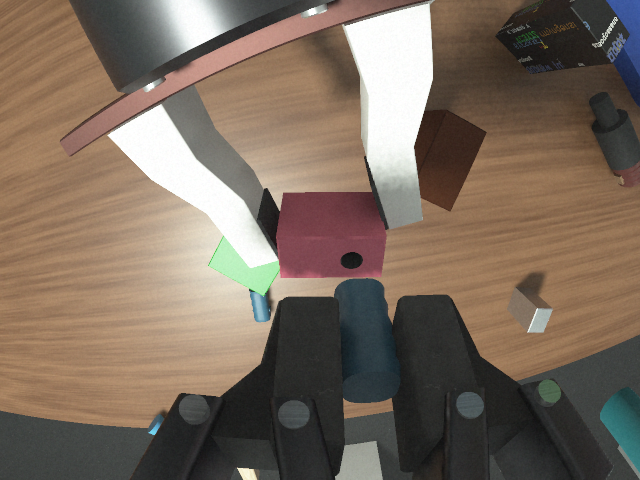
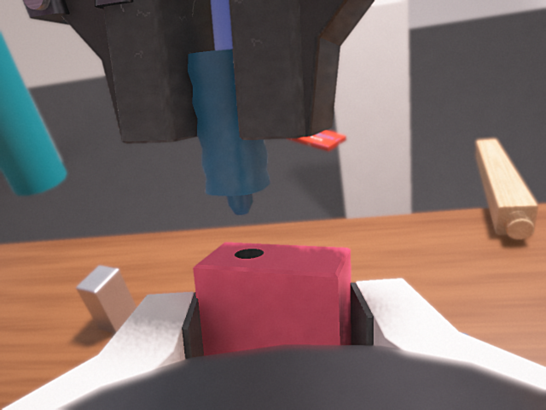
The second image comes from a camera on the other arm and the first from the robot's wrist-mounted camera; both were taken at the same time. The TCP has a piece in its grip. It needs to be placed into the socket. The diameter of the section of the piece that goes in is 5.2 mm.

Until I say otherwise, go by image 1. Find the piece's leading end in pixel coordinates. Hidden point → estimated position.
(357, 283)
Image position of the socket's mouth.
(351, 260)
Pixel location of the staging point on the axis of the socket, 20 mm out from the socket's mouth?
(357, 319)
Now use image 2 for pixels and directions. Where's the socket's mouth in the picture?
(249, 253)
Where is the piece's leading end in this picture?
(241, 212)
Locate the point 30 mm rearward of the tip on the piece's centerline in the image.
(222, 52)
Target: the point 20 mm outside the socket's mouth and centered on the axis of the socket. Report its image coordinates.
(241, 154)
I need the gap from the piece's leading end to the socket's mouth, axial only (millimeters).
8.6 mm
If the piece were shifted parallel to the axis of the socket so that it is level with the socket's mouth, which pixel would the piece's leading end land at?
(245, 253)
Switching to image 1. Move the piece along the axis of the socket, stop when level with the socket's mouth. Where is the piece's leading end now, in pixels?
(354, 260)
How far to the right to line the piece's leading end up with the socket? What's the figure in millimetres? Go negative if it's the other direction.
-0.8
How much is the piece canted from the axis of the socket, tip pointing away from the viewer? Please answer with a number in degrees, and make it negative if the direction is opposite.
3.7
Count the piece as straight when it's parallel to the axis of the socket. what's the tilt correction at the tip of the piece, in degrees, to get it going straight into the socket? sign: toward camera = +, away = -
+3.7°
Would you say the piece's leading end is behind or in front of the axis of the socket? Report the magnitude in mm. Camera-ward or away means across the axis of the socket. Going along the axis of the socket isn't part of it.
in front, 0.1 mm
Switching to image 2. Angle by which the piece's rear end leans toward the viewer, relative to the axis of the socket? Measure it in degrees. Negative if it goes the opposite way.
3.3
